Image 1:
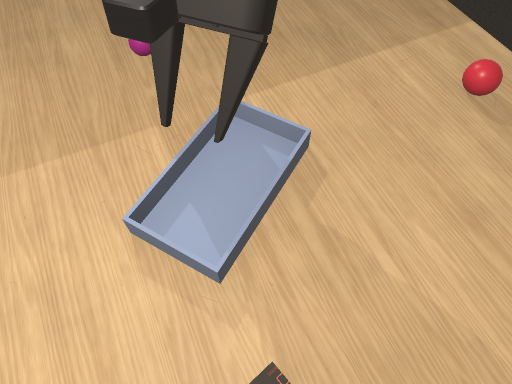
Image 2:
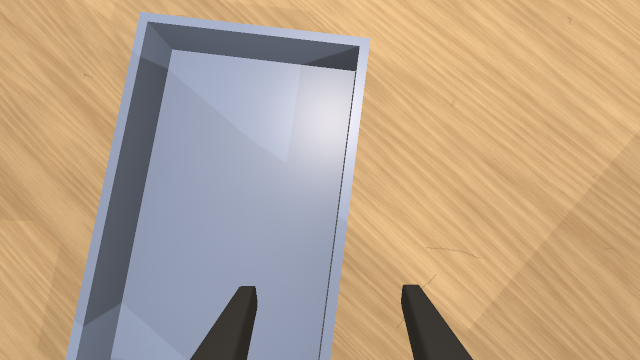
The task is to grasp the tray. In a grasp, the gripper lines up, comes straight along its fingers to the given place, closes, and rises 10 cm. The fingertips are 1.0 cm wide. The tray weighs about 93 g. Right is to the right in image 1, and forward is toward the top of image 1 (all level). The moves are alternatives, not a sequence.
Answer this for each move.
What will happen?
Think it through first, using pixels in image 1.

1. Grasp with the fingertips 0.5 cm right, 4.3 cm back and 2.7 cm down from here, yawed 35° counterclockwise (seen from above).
Open fingertips: (170, 191) and (223, 180)
Their height above the table: 1.1 cm
Way in: a finger hits the tray at (165, 168).
Answer: A finger hits the tray on the way in.

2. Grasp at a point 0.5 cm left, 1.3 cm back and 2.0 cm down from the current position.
Open fingertips: (165, 149) and (211, 164)
Their height above the table: 1.8 cm
Way in: clear.
The fingers overlap it by 1.4 cm from their tips.
Width at the pads: 0.5 cm
Once gripped, the pads press on it head-on.
Weight: about 93 g
Center of mass: (224, 182)
The pads can hold that.
Answer: It's held firmly, and lifts cleanly.
